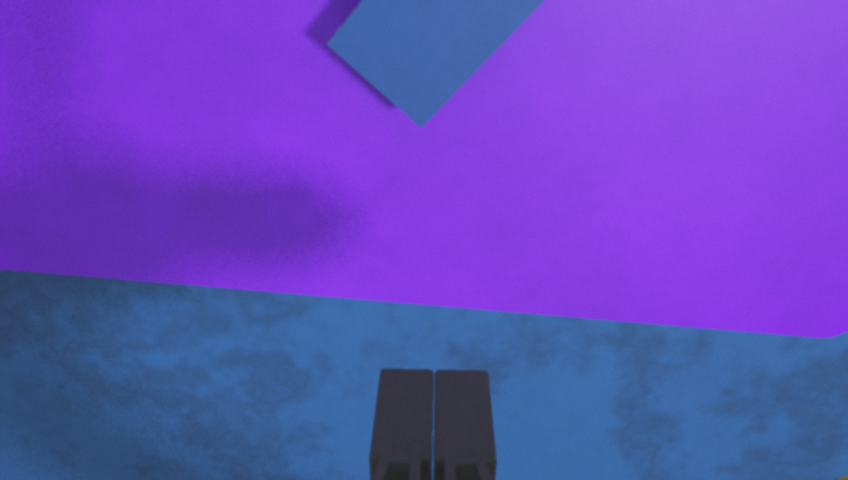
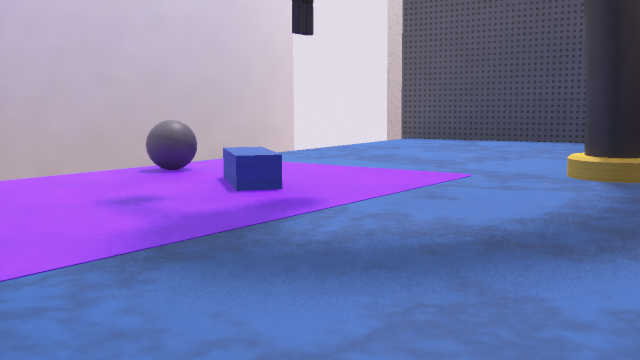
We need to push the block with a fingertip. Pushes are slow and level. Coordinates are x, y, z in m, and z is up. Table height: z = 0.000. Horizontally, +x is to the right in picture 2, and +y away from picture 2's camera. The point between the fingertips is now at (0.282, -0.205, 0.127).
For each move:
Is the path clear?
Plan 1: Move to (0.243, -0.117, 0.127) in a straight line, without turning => Yes
